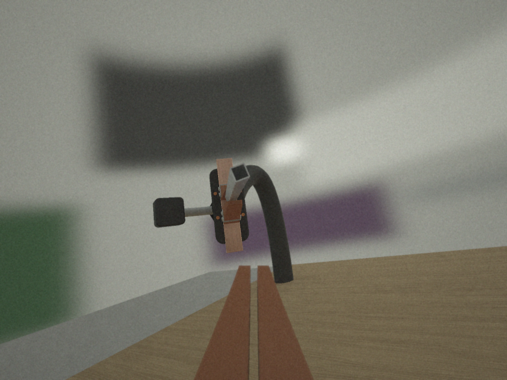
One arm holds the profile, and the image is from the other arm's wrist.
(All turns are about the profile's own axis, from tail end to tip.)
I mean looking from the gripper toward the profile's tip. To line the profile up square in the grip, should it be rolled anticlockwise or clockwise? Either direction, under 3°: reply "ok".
Anticlockwise
